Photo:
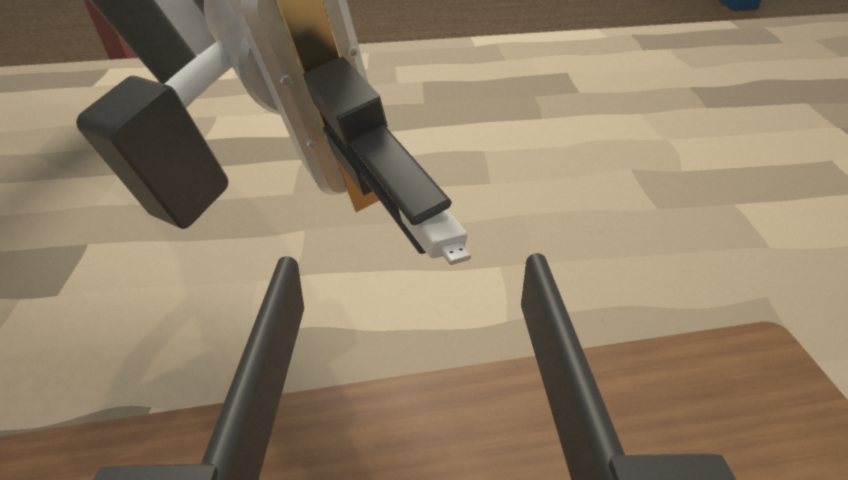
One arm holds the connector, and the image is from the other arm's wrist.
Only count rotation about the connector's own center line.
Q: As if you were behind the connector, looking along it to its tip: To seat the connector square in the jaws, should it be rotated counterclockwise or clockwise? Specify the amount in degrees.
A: Clockwise, 20°
